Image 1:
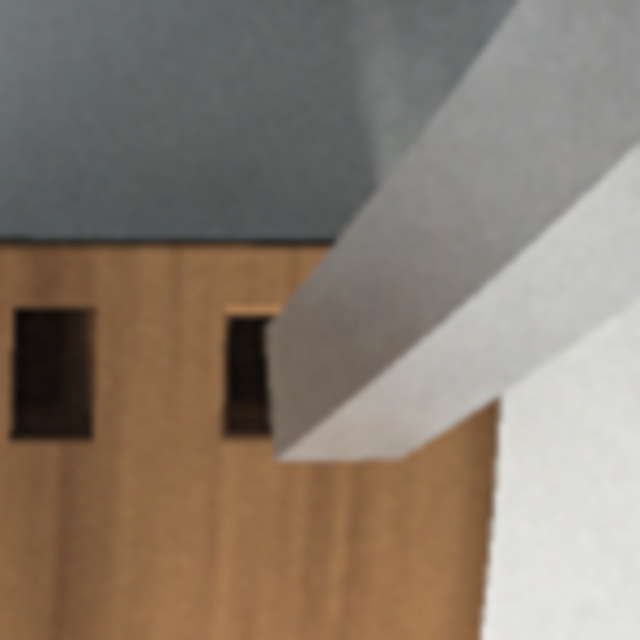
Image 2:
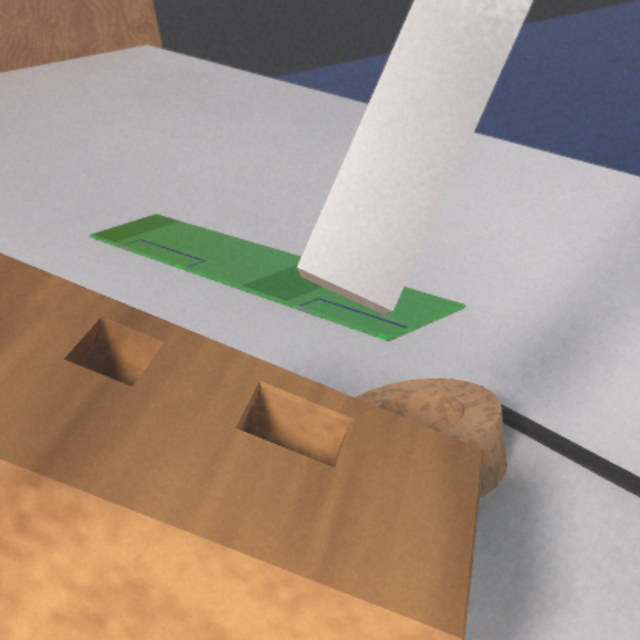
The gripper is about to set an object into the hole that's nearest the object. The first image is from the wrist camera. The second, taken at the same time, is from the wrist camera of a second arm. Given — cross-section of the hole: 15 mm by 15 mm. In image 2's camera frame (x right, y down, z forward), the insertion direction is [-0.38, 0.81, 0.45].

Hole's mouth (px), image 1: [284, 374]
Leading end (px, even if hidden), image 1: [330, 395]
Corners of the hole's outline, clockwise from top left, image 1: [228, 313], [342, 313], [338, 434], [224, 436]
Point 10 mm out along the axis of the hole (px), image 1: [306, 381]
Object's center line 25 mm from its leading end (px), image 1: [416, 320]
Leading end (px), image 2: [343, 294]
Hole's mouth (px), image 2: [298, 423]
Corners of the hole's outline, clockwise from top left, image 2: [262, 384], [350, 419], [335, 465], [240, 427]
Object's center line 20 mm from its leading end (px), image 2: [400, 165]
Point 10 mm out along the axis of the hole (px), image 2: [319, 369]
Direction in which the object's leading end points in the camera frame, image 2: [-0.42, 0.90, 0.10]
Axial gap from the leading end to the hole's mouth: 23 mm
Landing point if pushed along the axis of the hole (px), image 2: [291, 422]
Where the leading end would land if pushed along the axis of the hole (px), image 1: [277, 377]
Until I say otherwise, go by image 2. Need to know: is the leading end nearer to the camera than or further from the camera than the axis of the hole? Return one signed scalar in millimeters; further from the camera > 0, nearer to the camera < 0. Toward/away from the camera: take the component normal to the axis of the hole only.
0
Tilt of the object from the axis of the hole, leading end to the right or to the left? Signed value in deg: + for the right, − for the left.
-2.0
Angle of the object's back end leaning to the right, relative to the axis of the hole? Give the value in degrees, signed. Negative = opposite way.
2.0
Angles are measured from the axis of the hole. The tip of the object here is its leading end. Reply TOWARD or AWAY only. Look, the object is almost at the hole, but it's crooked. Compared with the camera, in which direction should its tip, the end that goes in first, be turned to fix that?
AWAY
